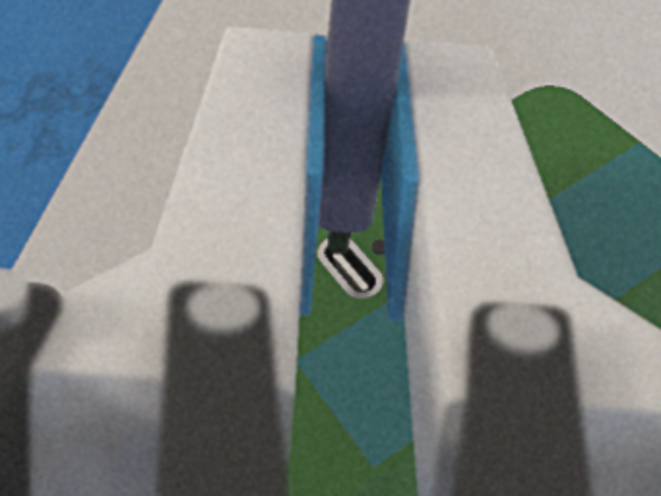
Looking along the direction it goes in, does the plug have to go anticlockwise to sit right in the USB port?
Yes

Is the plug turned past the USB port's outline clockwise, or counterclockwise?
clockwise

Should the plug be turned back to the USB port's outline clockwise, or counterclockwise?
counterclockwise

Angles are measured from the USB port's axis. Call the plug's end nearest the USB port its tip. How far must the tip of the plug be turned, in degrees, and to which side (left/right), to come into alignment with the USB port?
10 degrees, right

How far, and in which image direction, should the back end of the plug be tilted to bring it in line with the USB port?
10° to the left

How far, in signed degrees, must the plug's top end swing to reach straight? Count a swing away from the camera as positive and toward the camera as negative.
+13°

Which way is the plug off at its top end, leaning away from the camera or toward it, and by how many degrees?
Toward the camera, 13°

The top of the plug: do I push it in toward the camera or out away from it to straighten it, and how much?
Out away from the camera, 13 degrees
